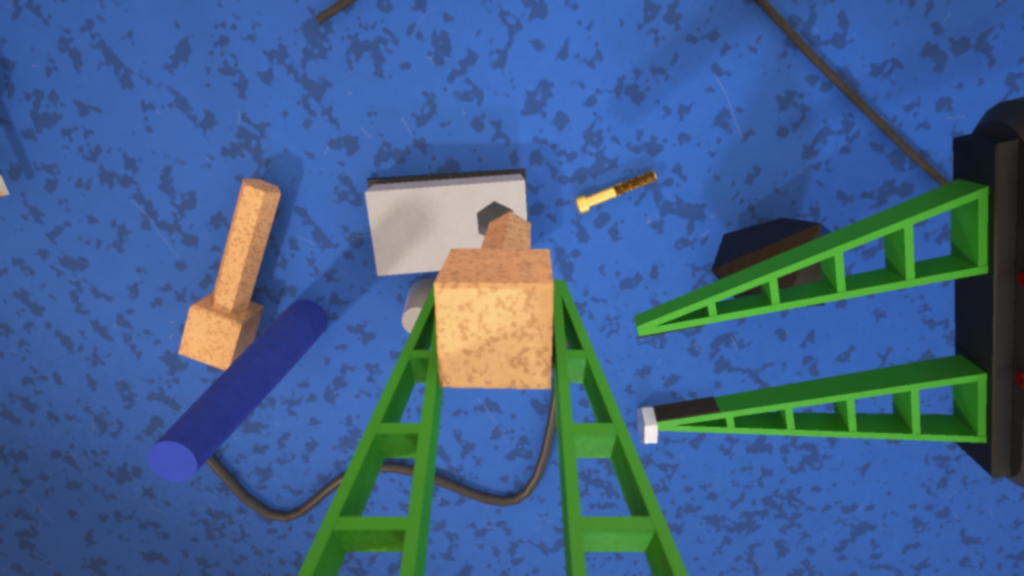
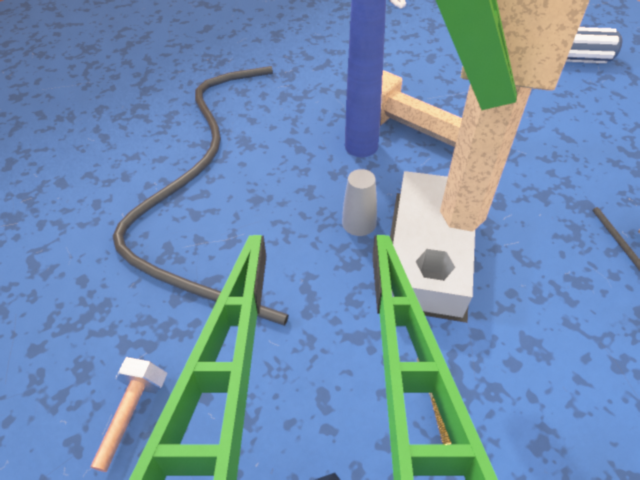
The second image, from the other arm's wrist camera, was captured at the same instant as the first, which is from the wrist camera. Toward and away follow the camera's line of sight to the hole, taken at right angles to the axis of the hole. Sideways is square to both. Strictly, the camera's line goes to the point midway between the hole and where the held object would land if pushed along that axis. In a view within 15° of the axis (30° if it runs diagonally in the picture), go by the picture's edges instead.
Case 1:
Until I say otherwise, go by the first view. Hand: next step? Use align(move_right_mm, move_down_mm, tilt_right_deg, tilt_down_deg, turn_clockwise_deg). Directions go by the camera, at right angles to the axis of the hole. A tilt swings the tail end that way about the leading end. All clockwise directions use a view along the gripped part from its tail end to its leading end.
align(-3.4, 4.6, 6, -1, -3)
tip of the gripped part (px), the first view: (510, 234)
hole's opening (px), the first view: (495, 221)
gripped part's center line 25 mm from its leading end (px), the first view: (507, 251)
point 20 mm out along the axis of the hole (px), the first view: (497, 231)
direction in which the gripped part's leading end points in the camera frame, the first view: [0.03, -0.33, 0.94]
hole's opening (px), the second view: (435, 264)
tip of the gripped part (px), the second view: (462, 215)
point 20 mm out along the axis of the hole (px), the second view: (442, 241)
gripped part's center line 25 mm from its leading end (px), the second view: (476, 169)
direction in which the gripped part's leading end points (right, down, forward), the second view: [0.01, 0.64, 0.77]
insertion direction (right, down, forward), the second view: [0.03, 0.56, 0.83]
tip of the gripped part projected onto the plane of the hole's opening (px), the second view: (443, 272)
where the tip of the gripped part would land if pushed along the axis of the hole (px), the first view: (503, 212)

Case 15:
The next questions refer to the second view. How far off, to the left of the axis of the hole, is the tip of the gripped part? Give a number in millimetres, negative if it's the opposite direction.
-4.9
